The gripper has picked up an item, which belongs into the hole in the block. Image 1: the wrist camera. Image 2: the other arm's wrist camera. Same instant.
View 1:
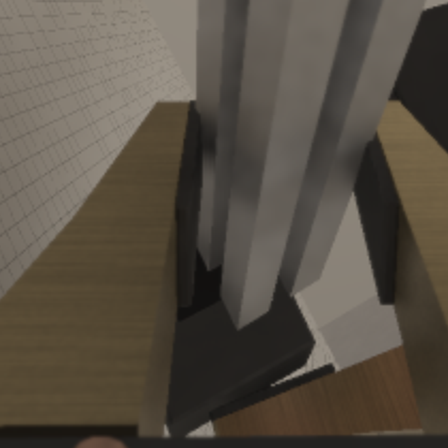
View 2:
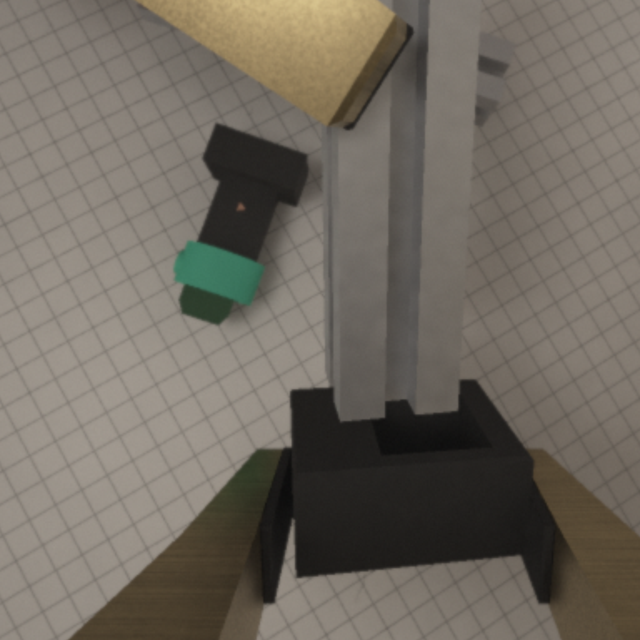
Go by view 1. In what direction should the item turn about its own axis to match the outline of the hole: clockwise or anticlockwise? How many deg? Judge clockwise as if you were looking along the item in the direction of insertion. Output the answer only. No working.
clockwise, 3 degrees
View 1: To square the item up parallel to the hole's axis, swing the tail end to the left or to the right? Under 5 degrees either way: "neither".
neither
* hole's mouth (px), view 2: (424, 422)
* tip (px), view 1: (255, 258)
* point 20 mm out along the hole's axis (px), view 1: (205, 220)
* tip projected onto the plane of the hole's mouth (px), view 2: (385, 447)
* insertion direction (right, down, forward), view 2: [-0.01, 0.96, 0.29]
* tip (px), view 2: (386, 389)
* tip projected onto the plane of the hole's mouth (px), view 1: (252, 276)
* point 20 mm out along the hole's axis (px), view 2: (428, 329)
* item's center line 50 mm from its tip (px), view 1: (274, 157)
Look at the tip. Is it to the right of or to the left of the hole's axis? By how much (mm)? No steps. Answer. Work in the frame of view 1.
right, 11.7 mm
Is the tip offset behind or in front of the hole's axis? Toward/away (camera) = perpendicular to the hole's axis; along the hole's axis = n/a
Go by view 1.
in front
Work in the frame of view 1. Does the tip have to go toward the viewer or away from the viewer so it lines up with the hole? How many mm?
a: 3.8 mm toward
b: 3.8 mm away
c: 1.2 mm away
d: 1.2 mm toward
b
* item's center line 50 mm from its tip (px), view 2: (392, 98)
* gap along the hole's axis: 11.9 mm
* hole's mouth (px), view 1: (203, 253)
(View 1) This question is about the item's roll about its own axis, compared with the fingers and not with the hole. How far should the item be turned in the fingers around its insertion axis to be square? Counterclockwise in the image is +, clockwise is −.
-29°
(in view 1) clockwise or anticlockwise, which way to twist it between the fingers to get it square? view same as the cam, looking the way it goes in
clockwise
